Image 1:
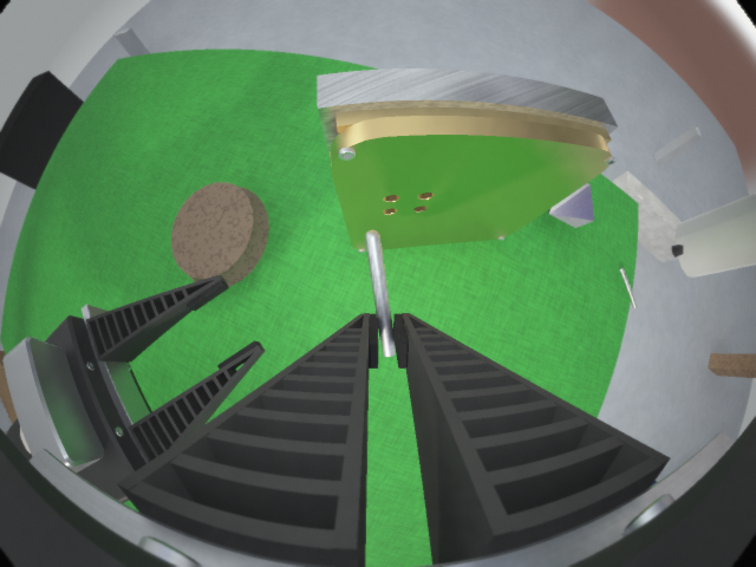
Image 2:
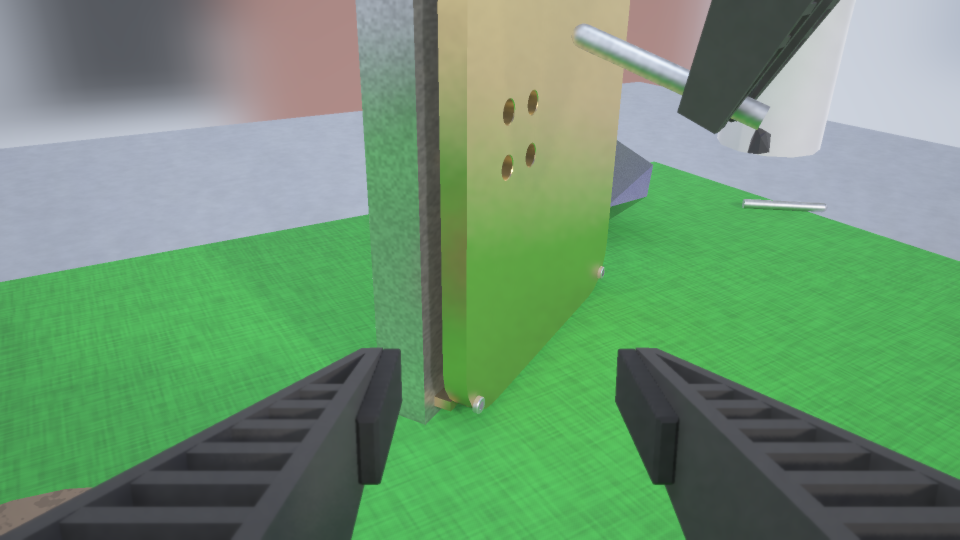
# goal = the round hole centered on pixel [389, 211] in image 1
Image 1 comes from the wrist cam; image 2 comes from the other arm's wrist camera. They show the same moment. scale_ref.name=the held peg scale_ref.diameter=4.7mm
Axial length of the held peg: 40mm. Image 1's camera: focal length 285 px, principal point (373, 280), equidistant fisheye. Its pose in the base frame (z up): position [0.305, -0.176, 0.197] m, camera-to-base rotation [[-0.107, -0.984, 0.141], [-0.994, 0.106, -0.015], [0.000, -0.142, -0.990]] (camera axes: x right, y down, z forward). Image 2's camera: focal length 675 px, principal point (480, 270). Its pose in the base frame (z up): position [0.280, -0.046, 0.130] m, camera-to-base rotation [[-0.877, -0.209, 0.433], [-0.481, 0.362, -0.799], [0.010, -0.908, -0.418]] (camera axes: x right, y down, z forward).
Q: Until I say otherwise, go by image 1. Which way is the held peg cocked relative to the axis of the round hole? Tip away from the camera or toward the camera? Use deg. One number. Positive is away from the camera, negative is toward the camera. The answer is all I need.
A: -19.6
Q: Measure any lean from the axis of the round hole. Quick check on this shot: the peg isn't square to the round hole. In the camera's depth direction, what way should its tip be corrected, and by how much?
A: Away from the camera, 19.6°
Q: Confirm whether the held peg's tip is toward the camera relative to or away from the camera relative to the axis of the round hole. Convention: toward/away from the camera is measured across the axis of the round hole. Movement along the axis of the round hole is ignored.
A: toward
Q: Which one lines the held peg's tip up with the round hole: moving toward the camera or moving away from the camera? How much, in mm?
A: away, 33.3 mm
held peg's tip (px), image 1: (371, 230)
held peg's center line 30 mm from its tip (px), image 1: (385, 325)
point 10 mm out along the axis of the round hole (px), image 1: (392, 233)
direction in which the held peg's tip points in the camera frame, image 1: [-0.15, -0.97, -0.20]
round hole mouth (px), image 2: (507, 167)
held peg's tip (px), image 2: (573, 31)
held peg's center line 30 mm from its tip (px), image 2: (714, 95)
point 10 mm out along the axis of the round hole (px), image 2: (545, 173)
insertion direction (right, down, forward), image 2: [-0.88, -0.21, 0.43]
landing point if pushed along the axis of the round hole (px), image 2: (491, 26)
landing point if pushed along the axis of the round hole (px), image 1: (365, 176)
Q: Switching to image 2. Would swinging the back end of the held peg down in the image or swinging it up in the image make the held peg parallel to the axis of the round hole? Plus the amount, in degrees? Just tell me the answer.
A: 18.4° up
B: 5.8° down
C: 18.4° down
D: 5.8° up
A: A
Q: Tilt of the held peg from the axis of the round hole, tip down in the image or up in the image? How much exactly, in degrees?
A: up, 18.4°
